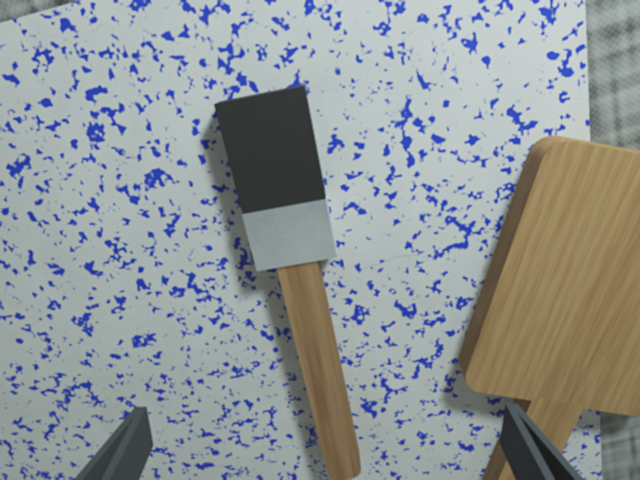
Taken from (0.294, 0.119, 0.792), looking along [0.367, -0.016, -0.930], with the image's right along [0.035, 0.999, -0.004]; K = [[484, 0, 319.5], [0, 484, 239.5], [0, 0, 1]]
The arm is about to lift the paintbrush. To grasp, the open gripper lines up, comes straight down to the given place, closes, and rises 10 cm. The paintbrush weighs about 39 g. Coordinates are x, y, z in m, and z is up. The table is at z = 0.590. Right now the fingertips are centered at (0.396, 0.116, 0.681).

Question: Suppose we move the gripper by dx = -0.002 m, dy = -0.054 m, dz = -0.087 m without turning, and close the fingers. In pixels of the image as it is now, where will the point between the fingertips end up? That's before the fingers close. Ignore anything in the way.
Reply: (206, 288)

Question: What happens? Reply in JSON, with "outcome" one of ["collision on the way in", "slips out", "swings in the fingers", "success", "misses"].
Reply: {"outcome": "collision on the way in"}

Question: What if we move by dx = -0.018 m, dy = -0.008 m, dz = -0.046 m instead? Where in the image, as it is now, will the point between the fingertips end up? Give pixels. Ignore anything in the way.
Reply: (300, 297)

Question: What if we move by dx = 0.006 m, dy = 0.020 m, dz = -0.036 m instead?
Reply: (379, 366)

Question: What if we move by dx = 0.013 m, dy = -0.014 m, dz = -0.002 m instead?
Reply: (281, 455)

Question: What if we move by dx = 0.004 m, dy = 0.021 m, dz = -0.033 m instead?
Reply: (384, 365)

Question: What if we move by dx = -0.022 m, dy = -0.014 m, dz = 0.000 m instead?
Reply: (274, 362)

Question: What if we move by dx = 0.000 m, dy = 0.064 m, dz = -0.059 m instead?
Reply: (482, 314)
